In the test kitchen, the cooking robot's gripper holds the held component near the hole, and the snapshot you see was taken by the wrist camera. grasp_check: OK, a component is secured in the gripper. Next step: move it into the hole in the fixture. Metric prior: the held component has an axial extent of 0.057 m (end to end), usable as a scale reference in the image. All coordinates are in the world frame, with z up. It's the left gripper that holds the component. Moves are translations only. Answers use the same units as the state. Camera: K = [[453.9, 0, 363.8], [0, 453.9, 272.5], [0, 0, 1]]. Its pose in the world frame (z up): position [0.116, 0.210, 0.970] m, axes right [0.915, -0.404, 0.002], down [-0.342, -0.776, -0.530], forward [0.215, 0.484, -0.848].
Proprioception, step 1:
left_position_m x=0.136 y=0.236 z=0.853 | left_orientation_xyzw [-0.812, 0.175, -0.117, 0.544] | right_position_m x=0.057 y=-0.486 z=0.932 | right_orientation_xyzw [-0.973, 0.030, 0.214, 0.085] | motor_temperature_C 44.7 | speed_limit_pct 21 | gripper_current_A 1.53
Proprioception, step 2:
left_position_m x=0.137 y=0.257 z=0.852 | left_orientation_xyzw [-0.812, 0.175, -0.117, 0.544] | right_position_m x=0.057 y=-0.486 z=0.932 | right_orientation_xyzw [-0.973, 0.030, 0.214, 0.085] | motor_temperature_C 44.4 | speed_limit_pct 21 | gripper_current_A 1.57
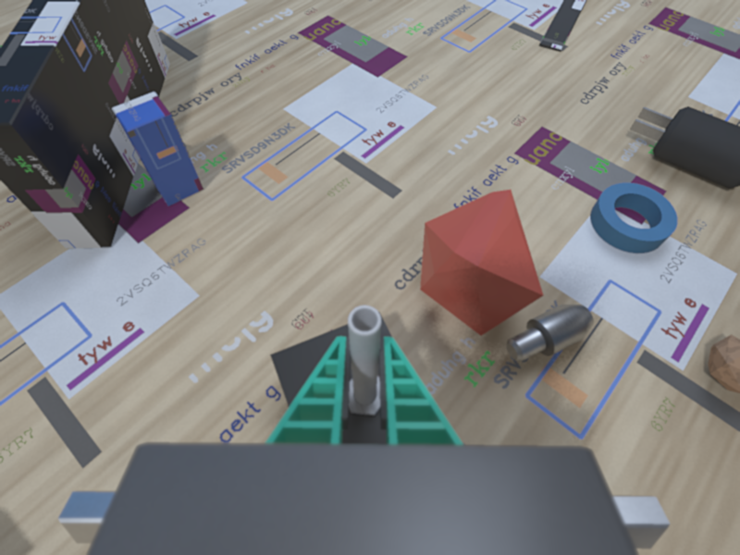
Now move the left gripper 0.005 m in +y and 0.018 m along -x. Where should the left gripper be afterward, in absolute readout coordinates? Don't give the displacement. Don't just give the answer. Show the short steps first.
Now at x=0.137 y=0.257 z=0.852
Move by x=-0.018 y=0.005 z=0.000
x: 0.137 - 0.018 = 0.119
y: 0.257 + 0.005 = 0.262
z: 0.852 + 0.000 = 0.852
Answer: x=0.119 y=0.262 z=0.852
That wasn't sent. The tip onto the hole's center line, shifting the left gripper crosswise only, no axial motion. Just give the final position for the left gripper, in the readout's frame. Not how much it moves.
x=0.137 y=0.257 z=0.852
